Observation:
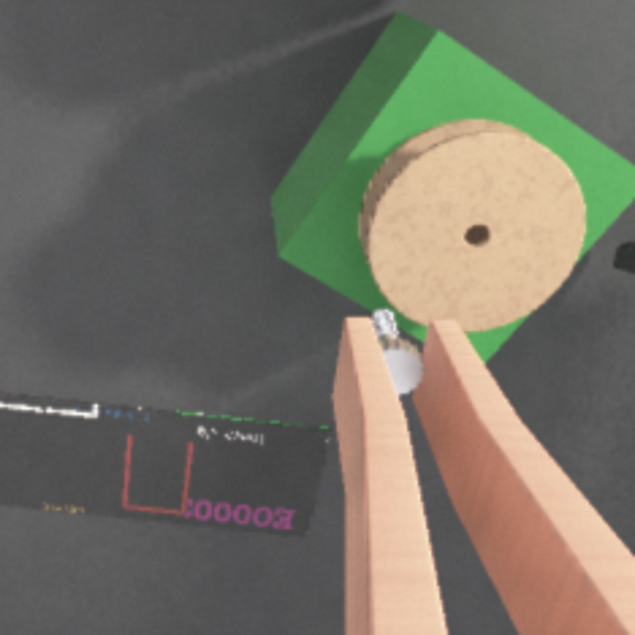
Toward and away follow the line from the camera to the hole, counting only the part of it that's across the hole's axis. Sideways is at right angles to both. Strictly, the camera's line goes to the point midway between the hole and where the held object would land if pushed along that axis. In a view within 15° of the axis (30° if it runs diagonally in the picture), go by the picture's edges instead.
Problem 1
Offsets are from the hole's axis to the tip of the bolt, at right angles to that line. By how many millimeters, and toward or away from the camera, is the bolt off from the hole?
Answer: 2.9 mm away from the camera.

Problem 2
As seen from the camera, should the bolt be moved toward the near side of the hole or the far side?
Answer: near

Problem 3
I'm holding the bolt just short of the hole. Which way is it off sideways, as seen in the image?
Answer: Left.

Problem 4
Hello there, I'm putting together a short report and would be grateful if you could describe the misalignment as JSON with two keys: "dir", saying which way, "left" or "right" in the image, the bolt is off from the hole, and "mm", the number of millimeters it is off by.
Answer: {"dir": "left", "mm": 26.7}

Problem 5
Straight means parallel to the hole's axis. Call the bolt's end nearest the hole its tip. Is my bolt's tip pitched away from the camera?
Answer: No.

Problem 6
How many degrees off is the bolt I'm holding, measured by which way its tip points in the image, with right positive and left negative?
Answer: 5°

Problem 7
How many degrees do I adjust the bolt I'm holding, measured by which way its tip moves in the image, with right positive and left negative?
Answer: -5°
